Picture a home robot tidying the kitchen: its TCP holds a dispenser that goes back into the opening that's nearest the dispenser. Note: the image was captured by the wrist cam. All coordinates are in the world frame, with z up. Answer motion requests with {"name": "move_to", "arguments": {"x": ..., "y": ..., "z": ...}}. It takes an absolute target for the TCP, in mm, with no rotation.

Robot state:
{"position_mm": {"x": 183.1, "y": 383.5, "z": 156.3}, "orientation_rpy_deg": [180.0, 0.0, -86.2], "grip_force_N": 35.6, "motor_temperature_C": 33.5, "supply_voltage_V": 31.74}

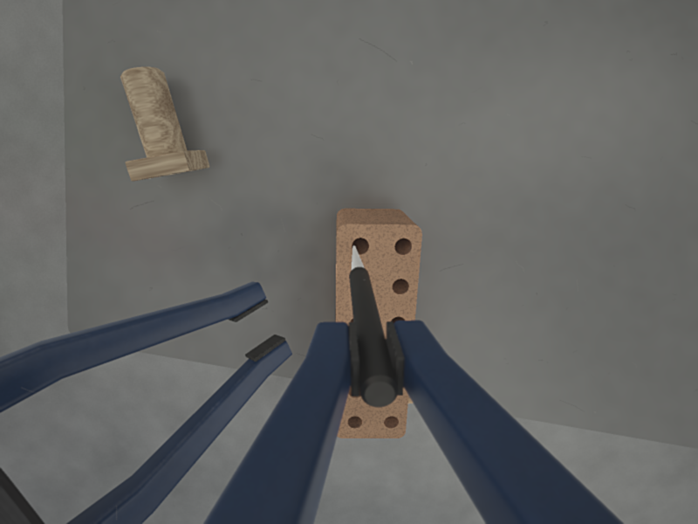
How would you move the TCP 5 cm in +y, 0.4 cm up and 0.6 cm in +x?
{"name": "move_to", "arguments": {"x": 189.1, "y": 433.5, "z": 160.3}}

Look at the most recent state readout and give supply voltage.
31.74 V
